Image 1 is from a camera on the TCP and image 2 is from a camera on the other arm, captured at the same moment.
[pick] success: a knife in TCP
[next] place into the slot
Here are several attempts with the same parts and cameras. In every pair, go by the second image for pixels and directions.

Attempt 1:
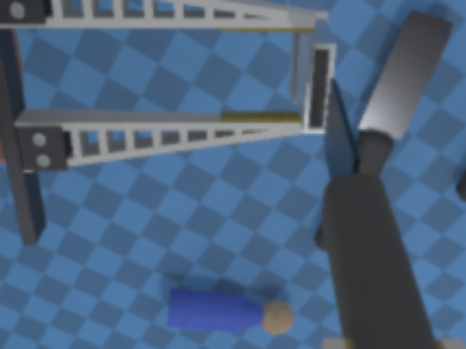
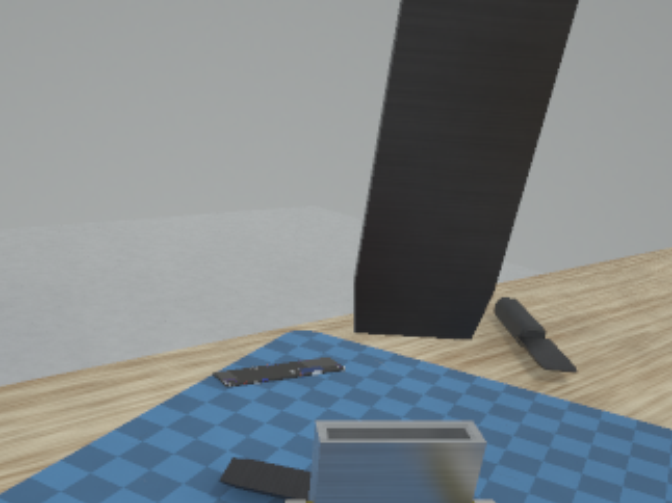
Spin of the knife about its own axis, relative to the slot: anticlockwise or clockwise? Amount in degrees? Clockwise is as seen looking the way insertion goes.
0°

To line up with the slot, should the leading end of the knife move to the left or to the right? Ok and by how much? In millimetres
0 mm

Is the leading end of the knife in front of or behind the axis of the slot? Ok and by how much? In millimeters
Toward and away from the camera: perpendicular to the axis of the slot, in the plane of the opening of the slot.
1 mm behind

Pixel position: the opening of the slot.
(398, 431)

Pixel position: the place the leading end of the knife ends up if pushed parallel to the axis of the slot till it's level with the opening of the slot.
(397, 428)

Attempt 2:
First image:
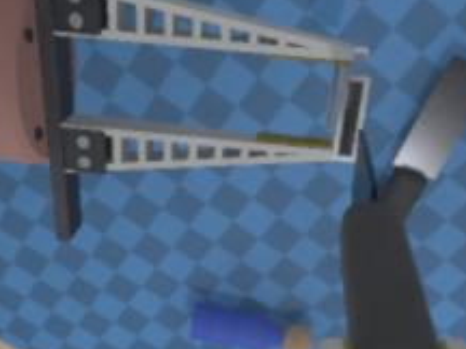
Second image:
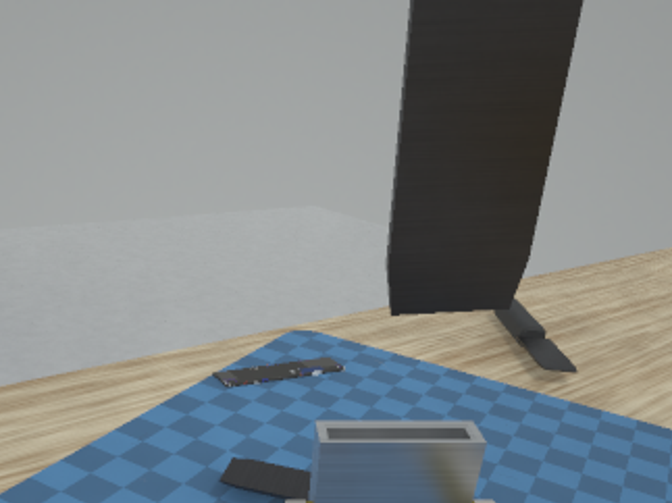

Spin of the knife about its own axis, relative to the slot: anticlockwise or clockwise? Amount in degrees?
3° anticlockwise

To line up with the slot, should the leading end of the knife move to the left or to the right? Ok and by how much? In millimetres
5 mm left

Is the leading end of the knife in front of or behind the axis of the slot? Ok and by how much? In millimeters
4 mm behind

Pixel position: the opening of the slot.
(398, 431)

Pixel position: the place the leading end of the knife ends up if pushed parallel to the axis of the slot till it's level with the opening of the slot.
(427, 426)

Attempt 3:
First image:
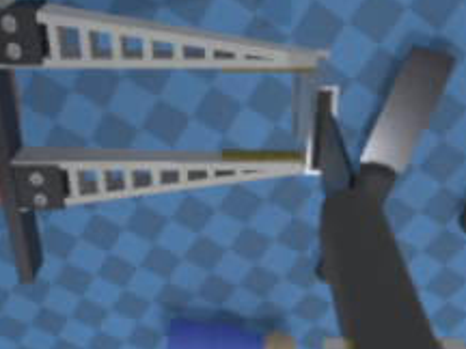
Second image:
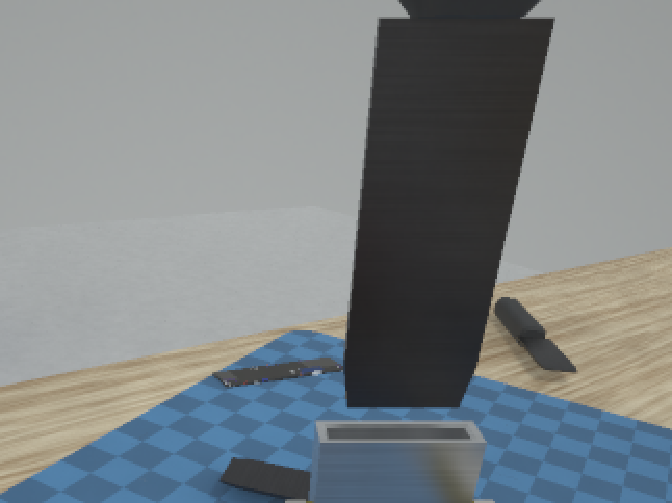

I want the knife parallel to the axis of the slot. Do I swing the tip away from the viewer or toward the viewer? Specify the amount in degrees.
0°

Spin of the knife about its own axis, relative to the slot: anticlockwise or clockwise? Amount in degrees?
0°

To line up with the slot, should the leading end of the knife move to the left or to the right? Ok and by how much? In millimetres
0 mm

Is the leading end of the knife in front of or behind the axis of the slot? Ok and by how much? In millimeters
0 mm

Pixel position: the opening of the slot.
(398, 431)

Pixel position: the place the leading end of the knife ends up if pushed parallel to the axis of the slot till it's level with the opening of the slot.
(398, 431)

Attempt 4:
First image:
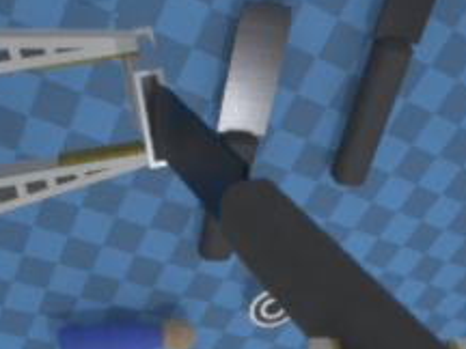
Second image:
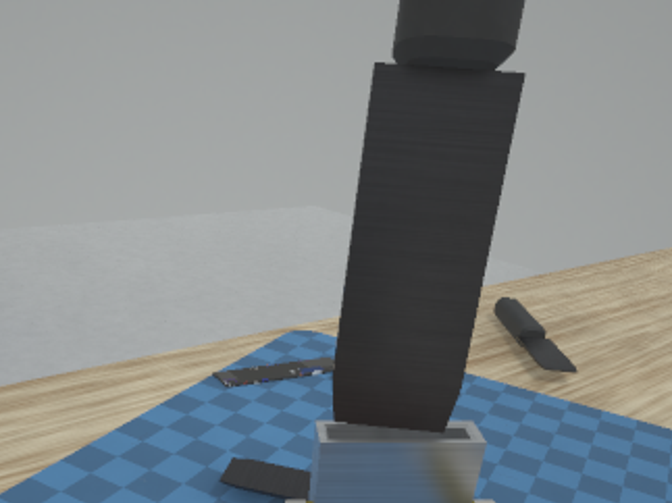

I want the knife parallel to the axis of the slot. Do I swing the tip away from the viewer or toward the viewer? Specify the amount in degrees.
15° away

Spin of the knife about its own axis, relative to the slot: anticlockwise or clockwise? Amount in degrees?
6° clockwise

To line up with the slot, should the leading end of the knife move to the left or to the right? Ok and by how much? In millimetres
2 mm right

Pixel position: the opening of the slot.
(398, 431)

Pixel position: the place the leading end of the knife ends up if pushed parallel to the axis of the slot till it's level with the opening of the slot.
(387, 431)
